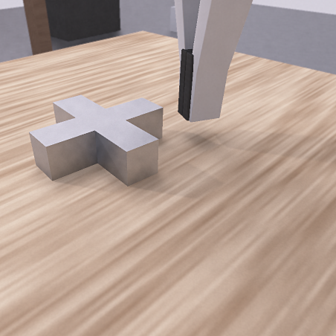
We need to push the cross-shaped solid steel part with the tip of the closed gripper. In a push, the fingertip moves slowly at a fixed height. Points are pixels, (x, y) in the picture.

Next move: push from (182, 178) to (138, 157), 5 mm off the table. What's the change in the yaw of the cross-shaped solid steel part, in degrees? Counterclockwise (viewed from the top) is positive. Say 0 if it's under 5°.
0
